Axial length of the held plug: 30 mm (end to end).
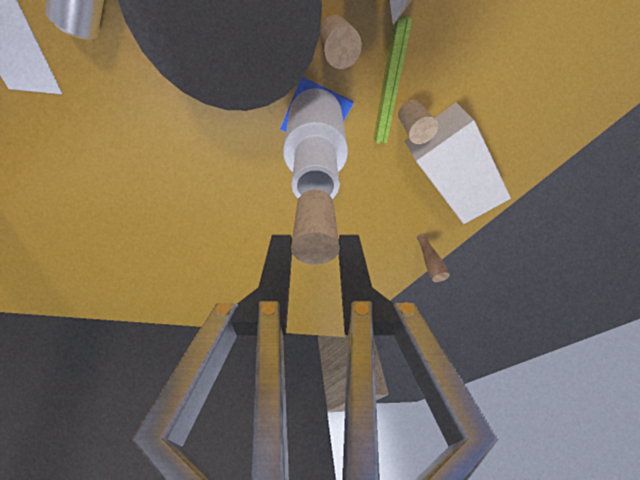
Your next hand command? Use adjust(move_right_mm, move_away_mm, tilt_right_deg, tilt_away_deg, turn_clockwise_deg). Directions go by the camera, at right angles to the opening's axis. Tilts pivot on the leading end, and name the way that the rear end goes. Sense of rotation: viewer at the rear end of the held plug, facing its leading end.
adjust(0.1, 0.1, 0, -1, 0)
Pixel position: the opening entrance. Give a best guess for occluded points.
(315, 186)
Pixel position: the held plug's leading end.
(315, 204)
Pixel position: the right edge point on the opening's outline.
(334, 186)
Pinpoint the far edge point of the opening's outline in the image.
(315, 201)
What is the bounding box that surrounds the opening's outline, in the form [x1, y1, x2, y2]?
[296, 170, 333, 201]
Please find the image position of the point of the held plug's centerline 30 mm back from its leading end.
(315, 249)
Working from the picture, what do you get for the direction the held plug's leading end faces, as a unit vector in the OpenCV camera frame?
[0.00, -0.73, 0.69]
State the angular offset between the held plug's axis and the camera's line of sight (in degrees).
40°
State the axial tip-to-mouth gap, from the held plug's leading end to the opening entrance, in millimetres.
15 mm
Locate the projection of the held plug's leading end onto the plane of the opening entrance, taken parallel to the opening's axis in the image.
(315, 186)
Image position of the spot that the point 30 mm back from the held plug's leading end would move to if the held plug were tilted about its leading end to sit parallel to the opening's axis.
(315, 248)
